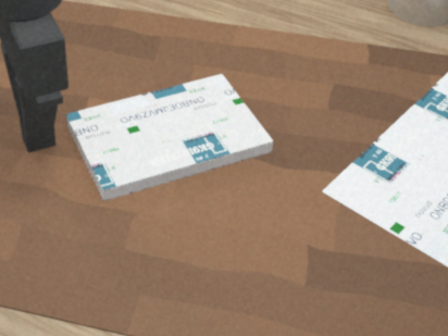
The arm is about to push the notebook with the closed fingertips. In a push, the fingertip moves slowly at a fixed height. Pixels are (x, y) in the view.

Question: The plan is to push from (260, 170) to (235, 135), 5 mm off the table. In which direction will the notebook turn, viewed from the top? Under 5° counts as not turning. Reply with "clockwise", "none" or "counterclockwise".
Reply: counterclockwise

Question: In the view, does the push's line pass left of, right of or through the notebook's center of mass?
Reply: Right of it

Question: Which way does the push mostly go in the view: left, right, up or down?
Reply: up
